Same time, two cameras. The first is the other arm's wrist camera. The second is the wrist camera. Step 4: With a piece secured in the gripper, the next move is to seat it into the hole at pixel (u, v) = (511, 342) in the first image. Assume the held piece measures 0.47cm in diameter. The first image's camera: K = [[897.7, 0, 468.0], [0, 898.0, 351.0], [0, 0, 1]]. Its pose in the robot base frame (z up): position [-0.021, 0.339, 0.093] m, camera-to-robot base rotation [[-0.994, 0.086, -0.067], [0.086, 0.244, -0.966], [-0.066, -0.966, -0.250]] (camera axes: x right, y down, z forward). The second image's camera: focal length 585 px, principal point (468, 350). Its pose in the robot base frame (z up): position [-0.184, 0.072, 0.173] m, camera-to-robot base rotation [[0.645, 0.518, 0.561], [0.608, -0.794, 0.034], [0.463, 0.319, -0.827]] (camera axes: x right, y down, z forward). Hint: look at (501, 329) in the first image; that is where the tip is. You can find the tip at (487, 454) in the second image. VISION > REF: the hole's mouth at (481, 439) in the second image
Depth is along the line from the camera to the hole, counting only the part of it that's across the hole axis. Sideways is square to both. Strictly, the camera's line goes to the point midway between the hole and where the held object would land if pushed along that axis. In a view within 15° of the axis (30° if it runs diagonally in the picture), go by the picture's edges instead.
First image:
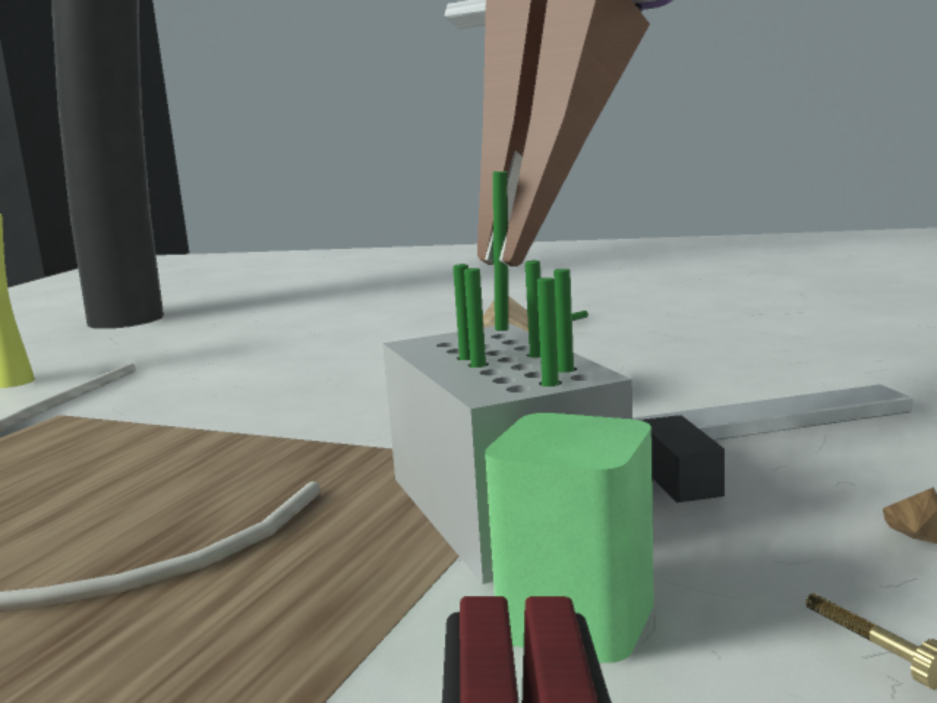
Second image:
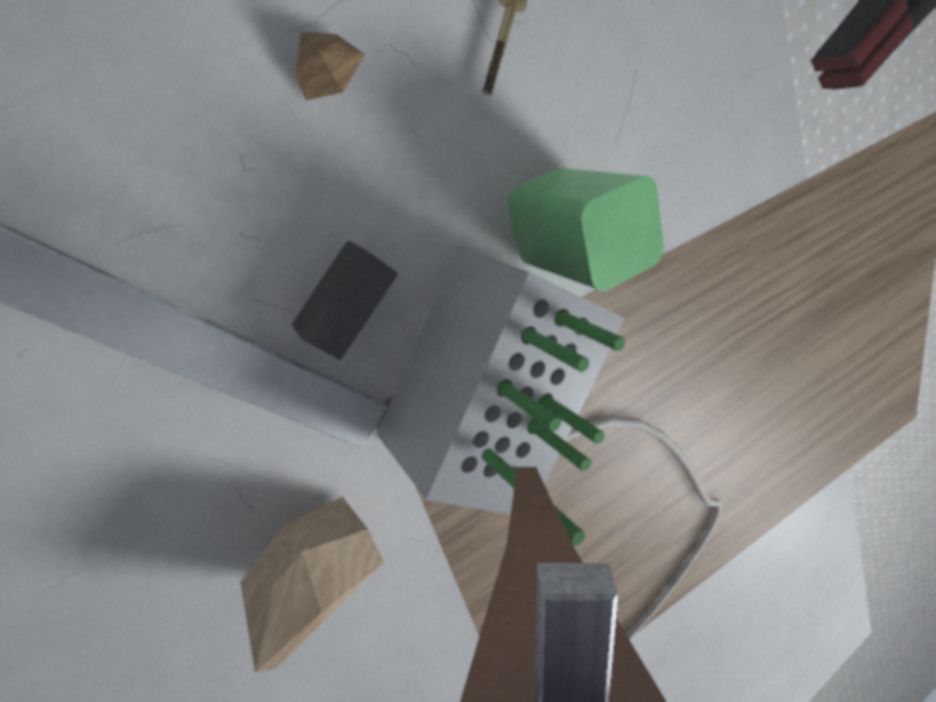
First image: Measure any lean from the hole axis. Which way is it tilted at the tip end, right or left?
left
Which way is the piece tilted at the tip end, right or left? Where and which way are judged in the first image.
Left
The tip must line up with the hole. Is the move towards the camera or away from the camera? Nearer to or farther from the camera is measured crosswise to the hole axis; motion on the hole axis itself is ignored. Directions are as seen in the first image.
towards
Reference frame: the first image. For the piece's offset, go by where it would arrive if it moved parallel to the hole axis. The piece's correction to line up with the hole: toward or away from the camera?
Toward
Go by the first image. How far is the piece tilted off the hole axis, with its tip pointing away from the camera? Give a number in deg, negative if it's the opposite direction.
1
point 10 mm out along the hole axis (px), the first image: (510, 312)
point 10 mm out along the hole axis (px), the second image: (495, 453)
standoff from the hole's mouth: 3.8 mm
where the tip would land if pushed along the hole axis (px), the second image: (481, 448)
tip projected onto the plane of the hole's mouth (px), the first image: (502, 341)
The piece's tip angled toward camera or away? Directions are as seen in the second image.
away
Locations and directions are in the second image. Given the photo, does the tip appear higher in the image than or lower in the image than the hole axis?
lower
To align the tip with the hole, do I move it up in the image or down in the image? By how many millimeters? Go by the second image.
up, 2.2 mm
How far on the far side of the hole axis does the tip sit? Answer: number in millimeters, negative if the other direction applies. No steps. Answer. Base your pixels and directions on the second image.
3.0
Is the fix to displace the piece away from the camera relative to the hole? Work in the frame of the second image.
No
